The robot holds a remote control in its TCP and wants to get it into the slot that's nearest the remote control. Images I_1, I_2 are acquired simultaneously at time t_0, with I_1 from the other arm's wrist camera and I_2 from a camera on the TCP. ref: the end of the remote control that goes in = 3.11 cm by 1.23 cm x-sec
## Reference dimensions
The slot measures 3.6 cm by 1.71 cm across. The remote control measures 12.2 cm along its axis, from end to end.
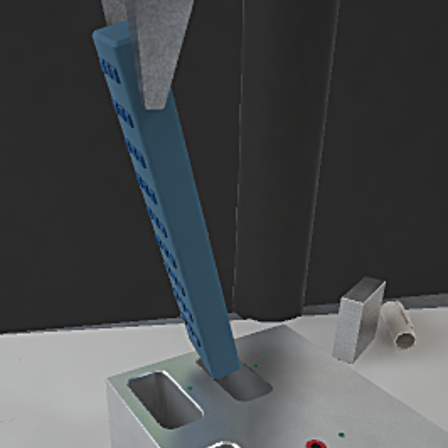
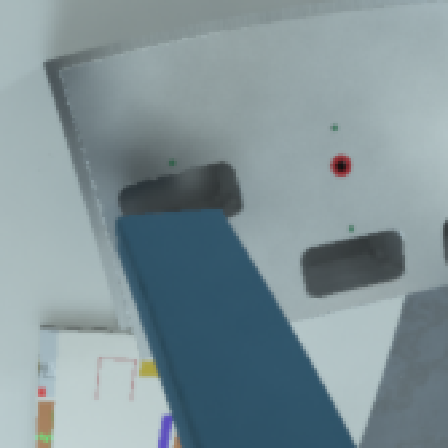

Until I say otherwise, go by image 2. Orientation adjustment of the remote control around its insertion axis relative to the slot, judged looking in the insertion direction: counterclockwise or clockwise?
counterclockwise
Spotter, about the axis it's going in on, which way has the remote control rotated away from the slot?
Clockwise
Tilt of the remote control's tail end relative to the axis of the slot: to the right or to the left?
Right
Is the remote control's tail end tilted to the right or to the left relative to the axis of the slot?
Right
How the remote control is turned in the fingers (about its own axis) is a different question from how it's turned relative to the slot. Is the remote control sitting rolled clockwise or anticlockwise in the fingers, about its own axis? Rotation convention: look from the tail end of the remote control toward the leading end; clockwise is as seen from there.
Anticlockwise
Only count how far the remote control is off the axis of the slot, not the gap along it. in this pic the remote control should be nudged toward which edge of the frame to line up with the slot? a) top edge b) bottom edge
a
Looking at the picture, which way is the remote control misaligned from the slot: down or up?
Down
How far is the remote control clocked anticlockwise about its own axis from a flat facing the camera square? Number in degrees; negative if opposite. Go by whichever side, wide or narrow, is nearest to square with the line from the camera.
-23.8
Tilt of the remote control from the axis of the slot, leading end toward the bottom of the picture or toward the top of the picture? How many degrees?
Up, 15.9 deg
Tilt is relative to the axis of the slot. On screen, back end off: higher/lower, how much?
Lower, 15.9°
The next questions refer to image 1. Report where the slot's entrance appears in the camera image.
(232, 374)
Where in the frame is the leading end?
(214, 353)
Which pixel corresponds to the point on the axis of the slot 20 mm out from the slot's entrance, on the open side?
(234, 332)
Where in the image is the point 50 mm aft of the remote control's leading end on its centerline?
(185, 251)
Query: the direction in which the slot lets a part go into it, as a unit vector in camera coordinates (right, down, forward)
[-0.01, 0.87, 0.49]
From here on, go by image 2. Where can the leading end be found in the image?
(168, 229)
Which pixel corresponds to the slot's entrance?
(181, 201)
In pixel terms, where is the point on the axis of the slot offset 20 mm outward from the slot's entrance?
(193, 214)
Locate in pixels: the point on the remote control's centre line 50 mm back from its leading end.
(217, 333)
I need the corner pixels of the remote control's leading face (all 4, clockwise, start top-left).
(118, 217), (218, 210), (216, 240), (119, 248)
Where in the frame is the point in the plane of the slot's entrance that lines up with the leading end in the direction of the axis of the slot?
(164, 223)
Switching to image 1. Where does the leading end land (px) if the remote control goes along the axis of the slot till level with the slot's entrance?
(213, 370)
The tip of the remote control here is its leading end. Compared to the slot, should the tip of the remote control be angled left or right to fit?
Left.
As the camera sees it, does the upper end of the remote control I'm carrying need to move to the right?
Yes
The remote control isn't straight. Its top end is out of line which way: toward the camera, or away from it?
toward
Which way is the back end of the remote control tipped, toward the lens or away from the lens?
Toward the lens
